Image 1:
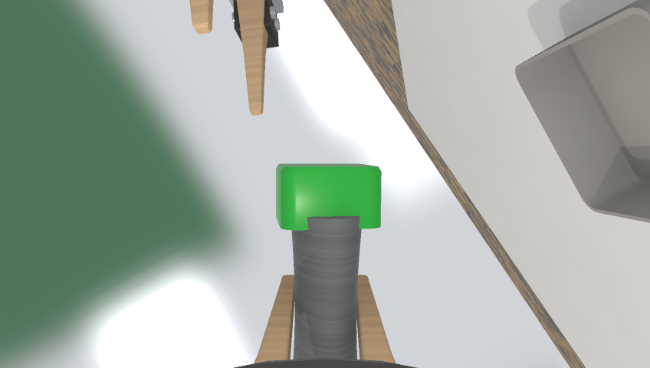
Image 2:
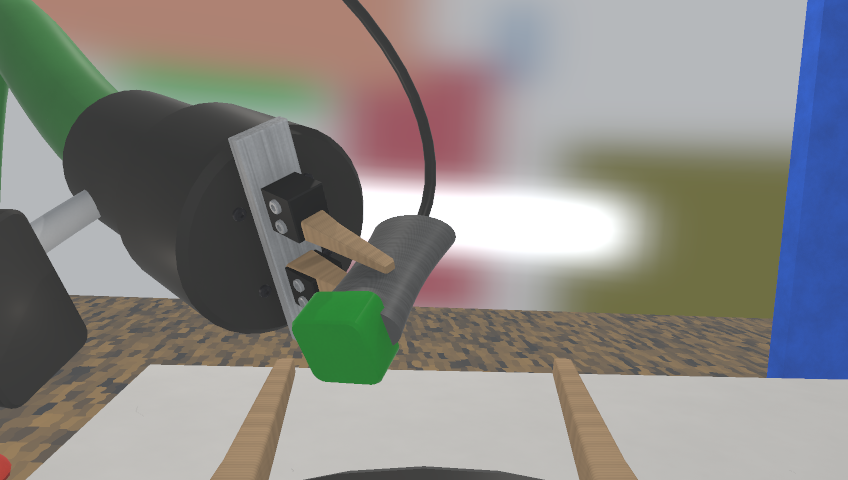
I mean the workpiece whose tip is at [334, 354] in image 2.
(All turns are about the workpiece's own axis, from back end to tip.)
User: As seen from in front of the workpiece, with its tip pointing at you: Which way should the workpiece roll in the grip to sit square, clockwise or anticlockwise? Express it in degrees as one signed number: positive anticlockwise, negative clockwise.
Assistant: -9
